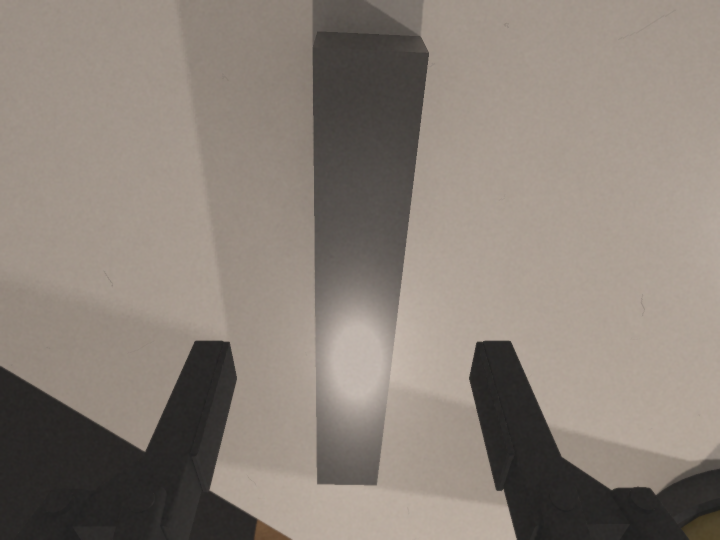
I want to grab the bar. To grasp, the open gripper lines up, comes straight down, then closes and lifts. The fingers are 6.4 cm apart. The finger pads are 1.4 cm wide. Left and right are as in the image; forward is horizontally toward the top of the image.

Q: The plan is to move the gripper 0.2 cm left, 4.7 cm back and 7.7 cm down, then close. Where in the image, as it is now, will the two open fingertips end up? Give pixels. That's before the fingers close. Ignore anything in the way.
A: (278, 306) and (420, 306)

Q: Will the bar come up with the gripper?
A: Yes

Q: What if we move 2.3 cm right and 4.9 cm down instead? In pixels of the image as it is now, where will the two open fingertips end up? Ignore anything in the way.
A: (328, 255) and (511, 255)
